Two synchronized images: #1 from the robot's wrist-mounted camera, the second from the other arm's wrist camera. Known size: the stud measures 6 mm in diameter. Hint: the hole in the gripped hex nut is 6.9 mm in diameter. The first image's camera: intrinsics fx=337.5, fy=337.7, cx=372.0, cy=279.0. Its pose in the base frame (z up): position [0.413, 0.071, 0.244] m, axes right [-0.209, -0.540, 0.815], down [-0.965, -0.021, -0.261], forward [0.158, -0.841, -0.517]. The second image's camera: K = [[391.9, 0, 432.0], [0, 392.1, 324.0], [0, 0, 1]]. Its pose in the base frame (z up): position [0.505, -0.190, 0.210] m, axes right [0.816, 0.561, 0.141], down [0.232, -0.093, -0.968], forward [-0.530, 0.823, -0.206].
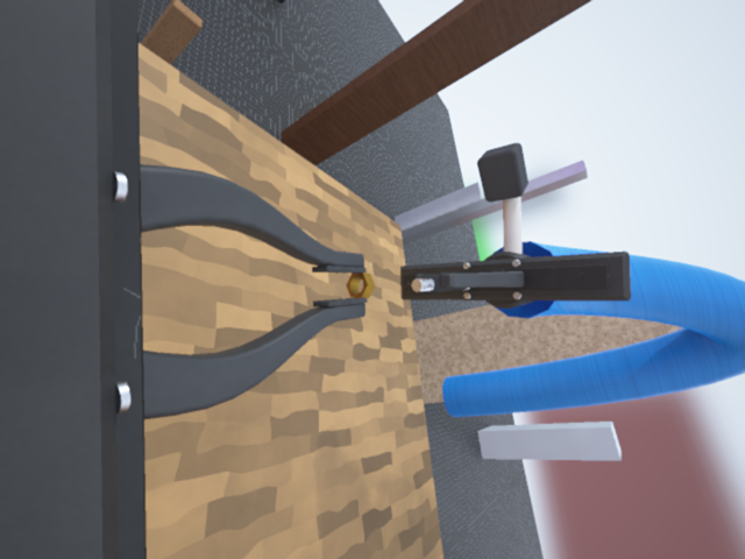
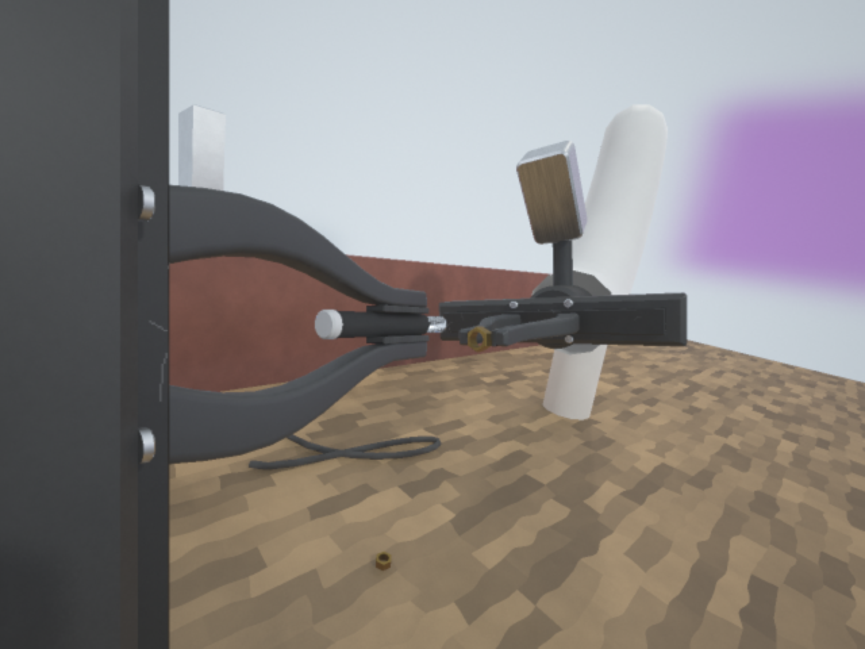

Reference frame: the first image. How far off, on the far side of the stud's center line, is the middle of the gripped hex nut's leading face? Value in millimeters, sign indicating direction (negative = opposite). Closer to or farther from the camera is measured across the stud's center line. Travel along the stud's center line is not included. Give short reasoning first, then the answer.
The first image: leading end at (364, 286), stud at (416, 285)
The second image: leading end at (476, 339), stud at (439, 324)
Let g be the gap along the axis, d the offset away from the first image's camera, and s the offset downward in the first image
s ≈ -0.2 mm
In the first image it looks 20.5 mm out along the axis: 0.51 g + 0.86 d = 20.5
In the second image it looks 6.5 mm across the axis (down is positive): 1.0 d - 0.01 s = 6.5
Solving: g = 29.2 mm, d = 6.5 mm
Answer: 6.5
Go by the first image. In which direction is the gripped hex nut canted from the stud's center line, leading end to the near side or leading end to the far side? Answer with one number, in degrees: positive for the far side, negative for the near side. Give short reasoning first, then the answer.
Leading end at (364, 286)
10 mm back along its center line: (348, 283)
If it were straight, that would be at (348, 286)
The difference has a component of 0.1 px to the far side
At about 1.98 px/mm, that's 0.1 / 1.98 = 0.1 mm
Its tail end leans asin(0.1 / 10) = 1° that way, so its leading end points to the near side
Answer: -1
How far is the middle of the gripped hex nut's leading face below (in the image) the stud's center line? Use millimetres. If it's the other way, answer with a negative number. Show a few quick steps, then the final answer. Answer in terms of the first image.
Leading end at (364, 286), stud at (416, 285)
Gap along the axis ≈ 29.5 mm
Pushed straight on, it lands at (404, 285)
Its miss has a component of 0.5 px toward the top of the picture
Scale that way ≈ 2.17 px/mm
Offset = 0.5 / 2.17 = 0.2 mm
Answer: -0.2
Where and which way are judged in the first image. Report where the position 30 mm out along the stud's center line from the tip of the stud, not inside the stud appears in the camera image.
(377, 286)
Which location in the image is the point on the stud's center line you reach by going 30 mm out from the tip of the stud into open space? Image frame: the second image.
(476, 324)
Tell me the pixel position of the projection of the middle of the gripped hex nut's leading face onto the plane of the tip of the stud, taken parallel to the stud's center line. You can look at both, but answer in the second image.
(440, 341)
